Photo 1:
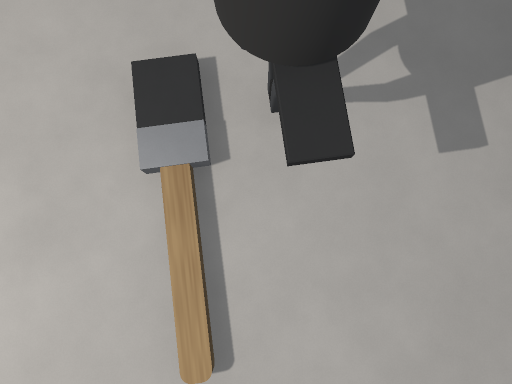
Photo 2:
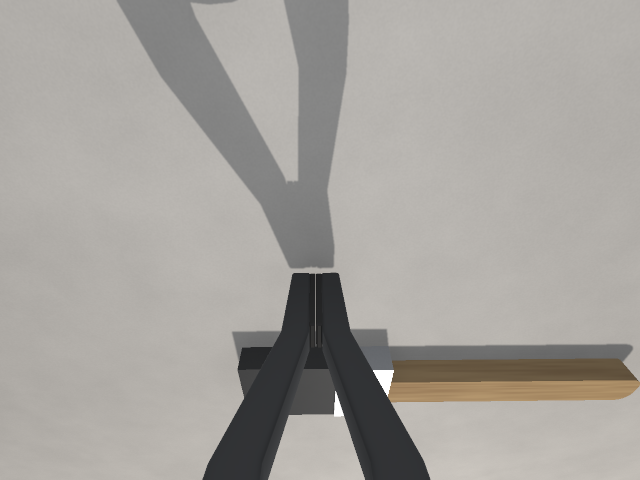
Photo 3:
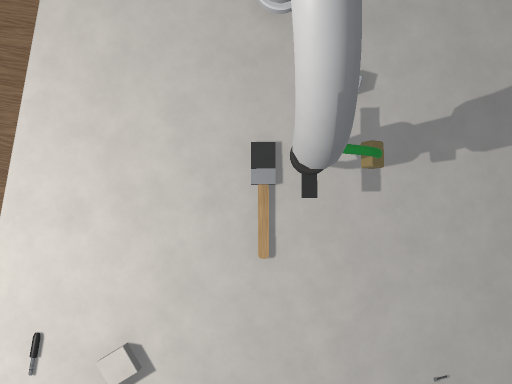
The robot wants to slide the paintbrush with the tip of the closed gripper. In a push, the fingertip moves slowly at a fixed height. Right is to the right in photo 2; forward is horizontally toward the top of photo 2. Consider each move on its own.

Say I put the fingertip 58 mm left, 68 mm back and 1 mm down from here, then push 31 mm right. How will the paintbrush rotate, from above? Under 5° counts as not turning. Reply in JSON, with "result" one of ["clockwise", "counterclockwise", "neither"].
{"result": "neither"}

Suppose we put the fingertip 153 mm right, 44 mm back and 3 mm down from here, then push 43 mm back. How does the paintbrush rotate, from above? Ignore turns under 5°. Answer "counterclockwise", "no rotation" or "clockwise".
clockwise

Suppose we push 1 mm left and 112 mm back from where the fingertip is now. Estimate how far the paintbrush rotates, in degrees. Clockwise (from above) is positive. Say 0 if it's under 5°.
-35

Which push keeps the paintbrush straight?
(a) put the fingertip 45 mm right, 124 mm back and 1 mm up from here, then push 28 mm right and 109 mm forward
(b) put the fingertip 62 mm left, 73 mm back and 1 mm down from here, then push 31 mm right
(b)

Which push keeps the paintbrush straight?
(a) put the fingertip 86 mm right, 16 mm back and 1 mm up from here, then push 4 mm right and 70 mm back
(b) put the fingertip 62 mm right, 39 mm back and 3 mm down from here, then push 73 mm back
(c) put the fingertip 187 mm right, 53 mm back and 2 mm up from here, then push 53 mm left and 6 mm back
(c)

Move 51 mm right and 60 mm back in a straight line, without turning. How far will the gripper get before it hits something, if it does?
About 56 mm
